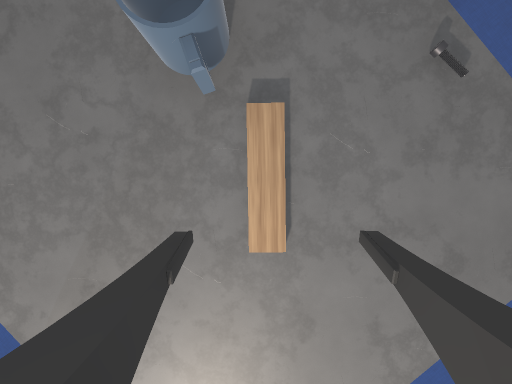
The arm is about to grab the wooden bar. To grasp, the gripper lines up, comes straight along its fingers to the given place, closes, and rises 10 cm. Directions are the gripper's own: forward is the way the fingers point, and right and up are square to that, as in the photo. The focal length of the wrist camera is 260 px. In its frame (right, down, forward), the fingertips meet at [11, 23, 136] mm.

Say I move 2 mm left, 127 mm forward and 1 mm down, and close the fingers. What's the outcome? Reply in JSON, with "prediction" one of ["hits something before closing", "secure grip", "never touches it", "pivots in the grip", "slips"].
{"prediction": "secure grip"}

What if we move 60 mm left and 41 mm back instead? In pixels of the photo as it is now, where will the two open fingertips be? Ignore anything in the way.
[9, 286] and [241, 286]

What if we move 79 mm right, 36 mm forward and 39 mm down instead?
[321, 261] and [446, 261]
